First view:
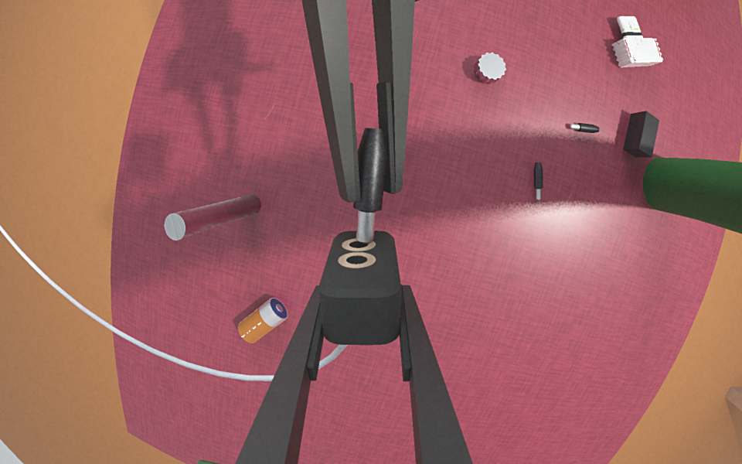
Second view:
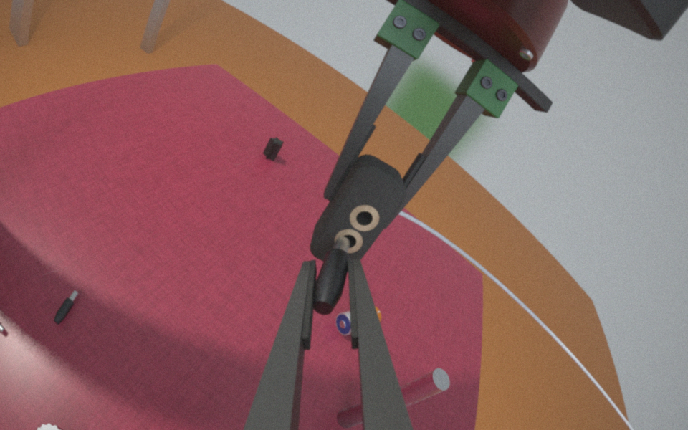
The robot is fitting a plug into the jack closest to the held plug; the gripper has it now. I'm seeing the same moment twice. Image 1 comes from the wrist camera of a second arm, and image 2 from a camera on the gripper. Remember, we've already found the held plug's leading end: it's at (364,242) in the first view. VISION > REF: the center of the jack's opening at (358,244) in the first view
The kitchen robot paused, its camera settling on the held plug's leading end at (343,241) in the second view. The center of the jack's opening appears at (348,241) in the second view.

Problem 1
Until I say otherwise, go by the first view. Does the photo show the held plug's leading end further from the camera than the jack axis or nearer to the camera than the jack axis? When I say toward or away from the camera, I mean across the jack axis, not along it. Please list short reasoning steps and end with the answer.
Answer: The first view: leading end at (364,242), jack at (358,244)
The second view: leading end at (343,241), jack at (348,241)
Let g be the gap along the axis, d the offset away from the first view's camera, and s the offset to the right in the first view
s ≈ 1.9 mm
In the first view it looks 0.7 mm out along the axis: 0.93 g + 0.37 d = 0.7
In the second view it looks 0.2 mm out along the axis: 0.53 g + 0.76 d - 0.36 s = 0.2
Solving: g = 0.4 mm, d = 0.9 mm
=> Further
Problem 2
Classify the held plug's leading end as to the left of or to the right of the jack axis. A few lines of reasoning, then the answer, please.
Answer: Leading end at (364,242), jack at (358,244)
Gap along the axis ≈ 0.4 mm
Pushed straight in, it lands at (364,243)
Its miss has a component of 5.9 px to the right
Scale that way ≈ 3.17 px/mm
Offset = 5.9 / 3.17 = 1.9 mm
=> Right
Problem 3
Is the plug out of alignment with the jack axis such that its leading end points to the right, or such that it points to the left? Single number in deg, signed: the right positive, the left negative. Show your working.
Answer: Leading end at (364,242)
30 mm back along its center line: (372,146)
If it were straight, that would be at (362,146)
The difference has a component of 10.5 px to the right
At about 3.38 px/mm, that's 10.5 / 3.38 = 3.1 mm
Its back end leans asin(3.1 / 30) = 6° that way, so its leading end points to the left
=> -6
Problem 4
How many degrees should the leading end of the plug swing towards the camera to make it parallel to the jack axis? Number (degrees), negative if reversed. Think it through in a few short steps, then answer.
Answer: If it were straight, the plug would be seen about 68° from end-on
It's seen about 73° from end-on
Its back end leans 73 - 68 = 5° further from the camera, so its leading end points nearer to the camera
=> -5
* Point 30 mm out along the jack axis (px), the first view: (356,148)
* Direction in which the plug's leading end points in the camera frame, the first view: [-0.09, 0.96, 0.26]
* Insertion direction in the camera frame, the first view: [0.01, 0.94, 0.34]
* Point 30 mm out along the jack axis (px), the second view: (345,294)
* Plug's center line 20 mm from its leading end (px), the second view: (332,275)
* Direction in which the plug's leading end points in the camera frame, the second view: [0.16, -0.47, 0.87]
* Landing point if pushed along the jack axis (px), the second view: (343,241)
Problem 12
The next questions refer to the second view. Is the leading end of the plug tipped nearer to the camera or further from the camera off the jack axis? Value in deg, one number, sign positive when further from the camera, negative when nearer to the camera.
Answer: -1
